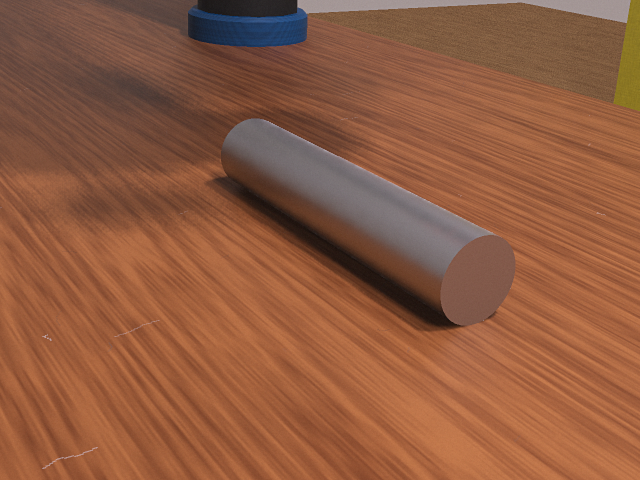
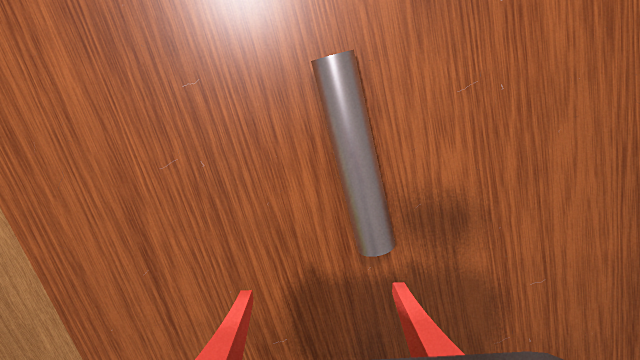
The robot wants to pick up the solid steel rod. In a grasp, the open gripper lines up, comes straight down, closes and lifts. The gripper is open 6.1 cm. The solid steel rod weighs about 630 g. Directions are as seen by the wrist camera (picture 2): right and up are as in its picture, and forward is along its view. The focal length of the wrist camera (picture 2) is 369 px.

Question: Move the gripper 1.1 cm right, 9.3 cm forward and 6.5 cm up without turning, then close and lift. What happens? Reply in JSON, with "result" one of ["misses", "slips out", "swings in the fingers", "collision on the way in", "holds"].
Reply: {"result": "holds"}

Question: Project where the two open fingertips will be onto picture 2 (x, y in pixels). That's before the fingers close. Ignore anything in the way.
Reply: (293, 158) and (382, 154)

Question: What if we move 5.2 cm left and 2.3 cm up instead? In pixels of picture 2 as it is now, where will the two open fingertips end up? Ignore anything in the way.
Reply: (132, 242) and (272, 235)

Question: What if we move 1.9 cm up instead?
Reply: (252, 251) and (392, 244)

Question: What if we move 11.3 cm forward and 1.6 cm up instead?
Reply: (280, 225) and (362, 221)

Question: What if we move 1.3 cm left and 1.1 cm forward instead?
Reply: (229, 287) and (360, 280)
